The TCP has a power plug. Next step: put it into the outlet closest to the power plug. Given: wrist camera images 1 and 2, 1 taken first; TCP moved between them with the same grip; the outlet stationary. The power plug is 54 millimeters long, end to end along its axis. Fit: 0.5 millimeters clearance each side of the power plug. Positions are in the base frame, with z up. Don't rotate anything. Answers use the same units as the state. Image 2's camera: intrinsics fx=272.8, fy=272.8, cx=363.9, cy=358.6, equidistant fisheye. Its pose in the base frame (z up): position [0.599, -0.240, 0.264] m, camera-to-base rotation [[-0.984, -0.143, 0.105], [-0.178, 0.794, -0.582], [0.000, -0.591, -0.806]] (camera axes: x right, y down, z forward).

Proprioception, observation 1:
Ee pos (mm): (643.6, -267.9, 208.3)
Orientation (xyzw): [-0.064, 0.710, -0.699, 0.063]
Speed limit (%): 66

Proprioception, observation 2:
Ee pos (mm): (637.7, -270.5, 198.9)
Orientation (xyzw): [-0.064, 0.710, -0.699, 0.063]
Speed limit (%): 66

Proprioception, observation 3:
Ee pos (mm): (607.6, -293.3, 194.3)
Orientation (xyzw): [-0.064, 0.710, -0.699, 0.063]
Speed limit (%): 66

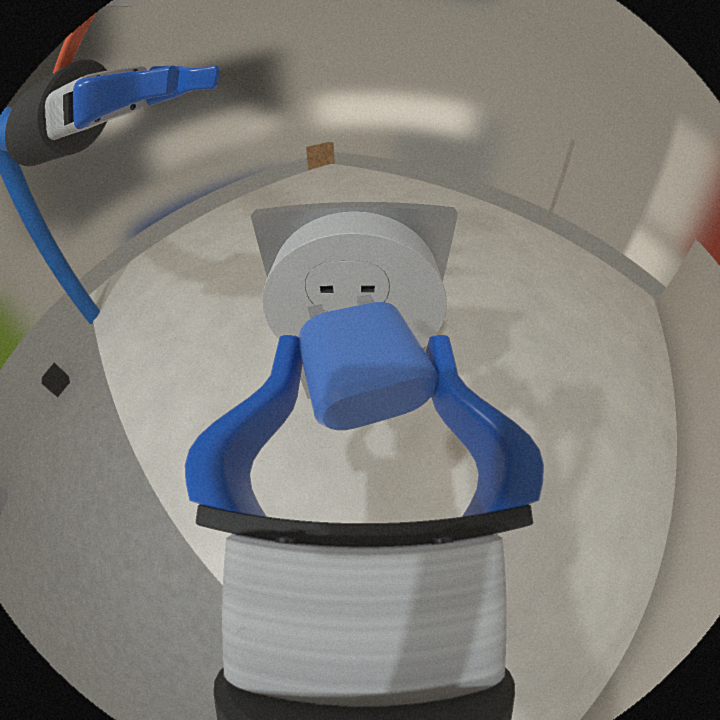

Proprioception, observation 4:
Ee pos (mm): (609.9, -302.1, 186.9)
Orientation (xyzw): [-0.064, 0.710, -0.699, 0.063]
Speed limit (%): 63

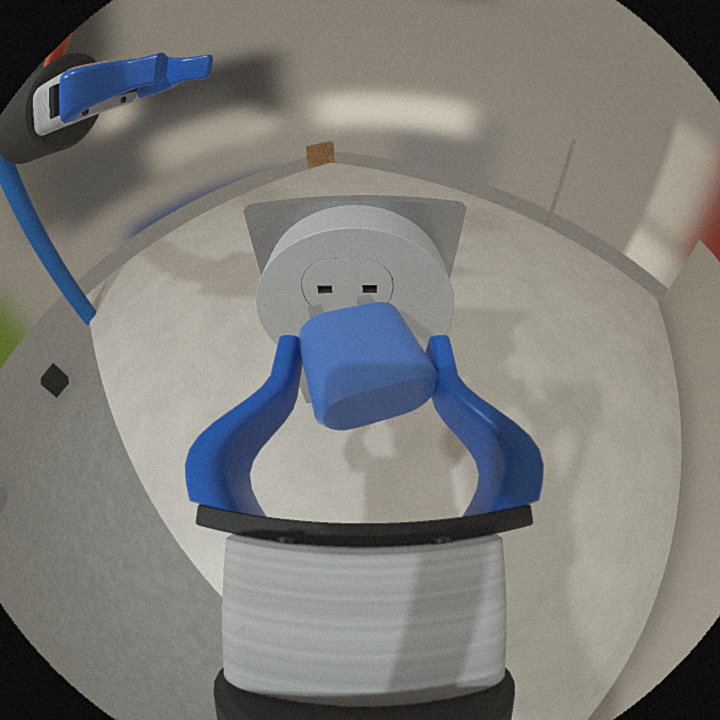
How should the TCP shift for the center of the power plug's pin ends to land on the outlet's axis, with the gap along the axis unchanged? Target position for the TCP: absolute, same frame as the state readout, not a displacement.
(607.4, -302.5, 182.3)
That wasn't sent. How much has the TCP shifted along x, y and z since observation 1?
(-33.7, -34.2, -21.4)
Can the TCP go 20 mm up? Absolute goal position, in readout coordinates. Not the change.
(609.9, -302.1, 206.9)
